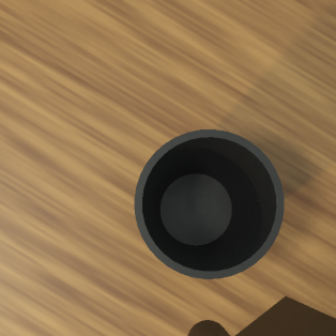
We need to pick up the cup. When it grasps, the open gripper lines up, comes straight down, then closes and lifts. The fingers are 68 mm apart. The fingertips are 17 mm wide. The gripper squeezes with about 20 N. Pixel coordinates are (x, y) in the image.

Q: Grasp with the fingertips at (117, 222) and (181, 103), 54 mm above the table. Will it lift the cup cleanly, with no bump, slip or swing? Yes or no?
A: No
